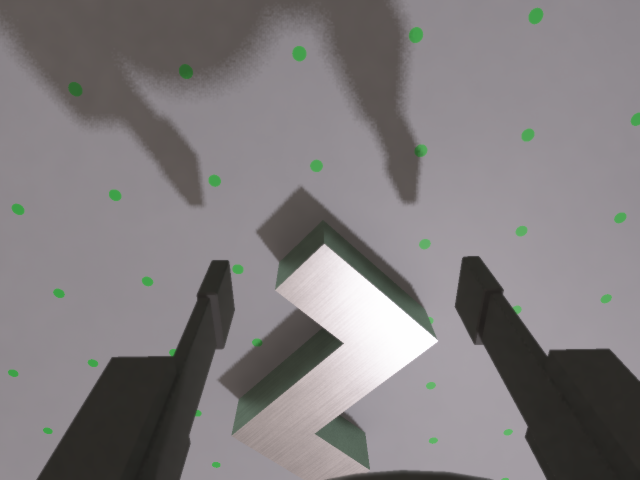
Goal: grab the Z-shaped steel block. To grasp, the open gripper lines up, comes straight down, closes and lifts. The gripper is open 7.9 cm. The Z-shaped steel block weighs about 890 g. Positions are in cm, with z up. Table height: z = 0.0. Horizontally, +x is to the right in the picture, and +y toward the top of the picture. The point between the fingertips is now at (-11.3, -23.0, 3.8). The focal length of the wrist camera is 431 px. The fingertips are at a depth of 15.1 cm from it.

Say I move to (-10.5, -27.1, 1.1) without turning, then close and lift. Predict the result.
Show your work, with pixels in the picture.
Open fingertips: (267, 331) and (444, 329)
Their height above the table: 1.1 cm
Way in: clear.
The fingers overlap it by 1.1 cm from their tips.
Width at the pads: 5.0 cm
Once gripped, the pads press on it about 20° from head-on.
Weight: about 890 g
Center of mass: (327, 373), 3.2 cm horizontally from the middle of where it's gripped
The pads can hold that.
Answer: It's held firmly, and lifts cleanly.
